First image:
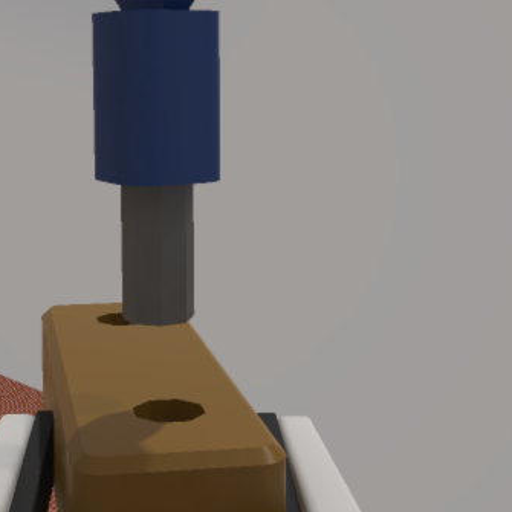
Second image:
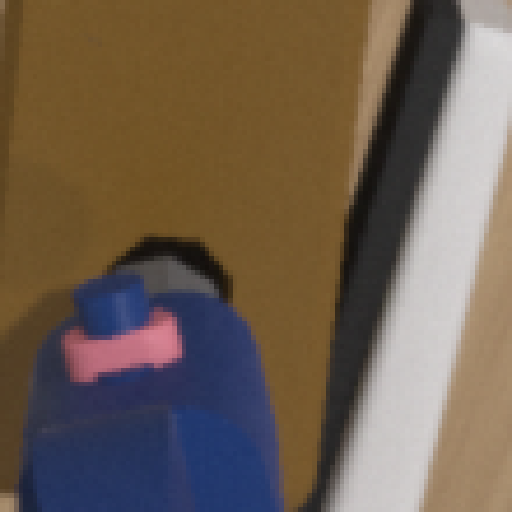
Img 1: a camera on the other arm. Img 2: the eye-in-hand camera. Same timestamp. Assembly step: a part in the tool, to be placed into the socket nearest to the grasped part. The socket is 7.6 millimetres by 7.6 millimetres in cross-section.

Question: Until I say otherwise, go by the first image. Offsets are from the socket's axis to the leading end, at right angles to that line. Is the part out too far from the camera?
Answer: Yes
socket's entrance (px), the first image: (168, 410)
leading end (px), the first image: (158, 318)
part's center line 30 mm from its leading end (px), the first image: (155, 43)
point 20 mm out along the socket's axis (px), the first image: (168, 229)
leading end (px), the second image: (157, 320)
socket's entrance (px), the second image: (167, 299)
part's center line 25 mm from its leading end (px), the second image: (154, 479)
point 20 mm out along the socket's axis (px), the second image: (168, 417)
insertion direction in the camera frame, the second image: [0.00, -0.19, 0.98]
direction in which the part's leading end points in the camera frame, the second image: [0.01, -0.17, 0.98]
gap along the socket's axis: 9.9 mm
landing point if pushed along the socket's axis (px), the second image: (157, 267)
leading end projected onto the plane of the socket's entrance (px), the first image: (158, 405)
